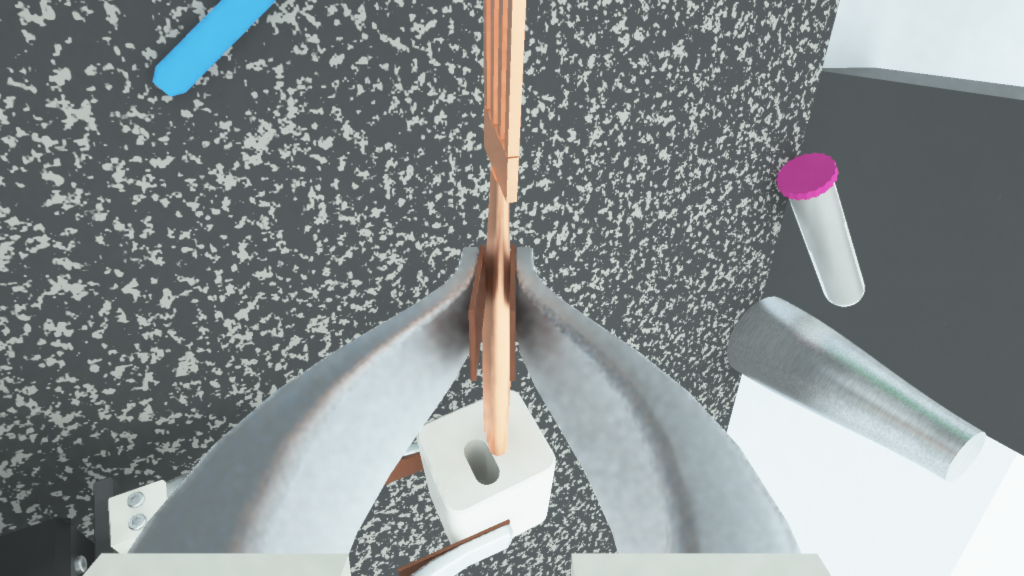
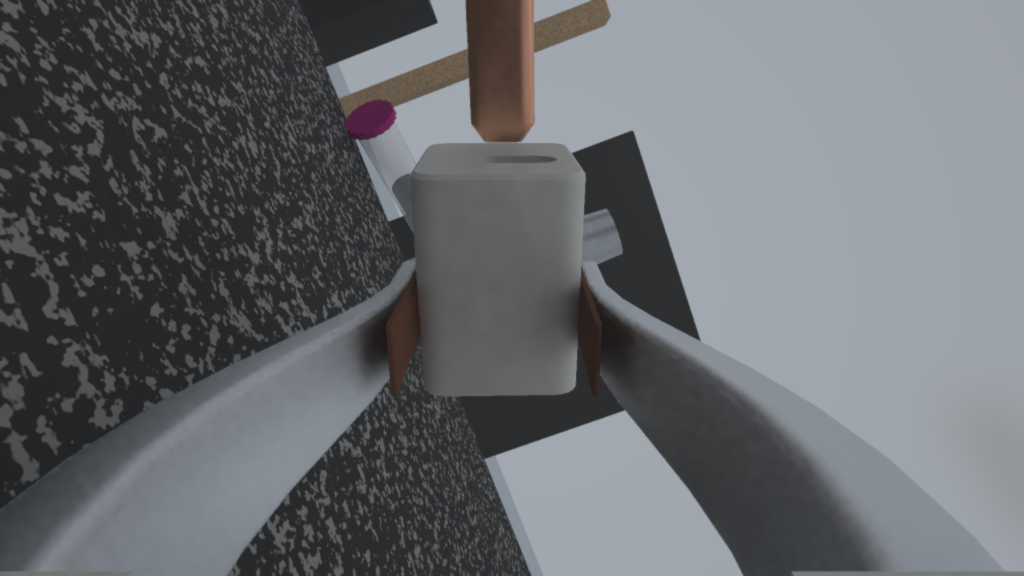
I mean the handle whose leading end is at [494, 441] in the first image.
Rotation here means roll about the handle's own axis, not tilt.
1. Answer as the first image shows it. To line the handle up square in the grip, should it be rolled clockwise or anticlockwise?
clockwise

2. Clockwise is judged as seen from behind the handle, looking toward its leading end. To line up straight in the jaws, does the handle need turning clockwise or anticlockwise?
clockwise
